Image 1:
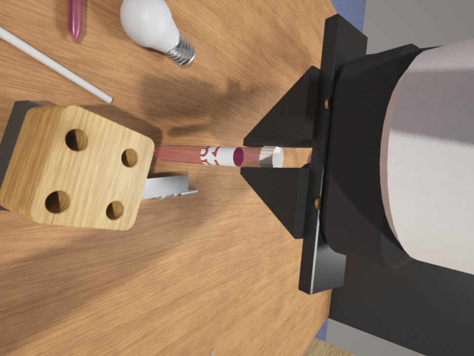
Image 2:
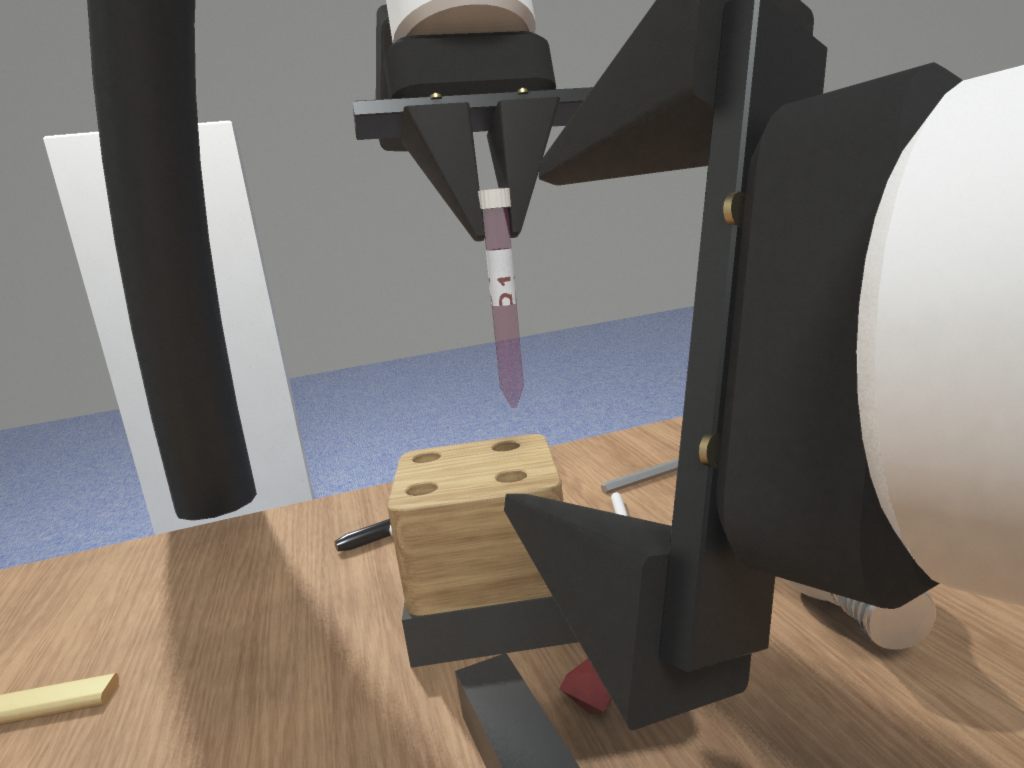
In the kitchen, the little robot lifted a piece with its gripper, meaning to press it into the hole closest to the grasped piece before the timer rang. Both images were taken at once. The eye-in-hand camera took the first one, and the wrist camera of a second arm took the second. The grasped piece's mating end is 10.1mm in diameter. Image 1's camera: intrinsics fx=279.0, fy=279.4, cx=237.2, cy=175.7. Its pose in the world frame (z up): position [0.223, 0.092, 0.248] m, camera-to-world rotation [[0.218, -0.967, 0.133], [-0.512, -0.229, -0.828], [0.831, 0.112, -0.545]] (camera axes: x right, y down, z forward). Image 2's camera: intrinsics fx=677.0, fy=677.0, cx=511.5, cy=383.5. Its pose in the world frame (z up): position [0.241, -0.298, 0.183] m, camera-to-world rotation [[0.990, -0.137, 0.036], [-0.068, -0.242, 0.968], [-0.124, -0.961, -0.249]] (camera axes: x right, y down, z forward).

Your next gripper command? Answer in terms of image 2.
Shift the piece 4.8 mm left and 3.9 mm towards the camera. Then guide it straight in.
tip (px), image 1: x=154, y=152
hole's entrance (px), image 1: x=130, y=158
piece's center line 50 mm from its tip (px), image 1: x=215, y=155
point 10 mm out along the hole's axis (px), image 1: x=139, y=159
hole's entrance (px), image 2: x=511, y=475
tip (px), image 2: x=513, y=407
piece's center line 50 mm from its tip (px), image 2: x=502, y=287
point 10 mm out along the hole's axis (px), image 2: x=508, y=453
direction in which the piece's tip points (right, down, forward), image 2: [0.09, 0.97, 0.24]
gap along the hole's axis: 28.5 mm
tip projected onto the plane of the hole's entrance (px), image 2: x=522, y=470
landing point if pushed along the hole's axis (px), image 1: x=127, y=149
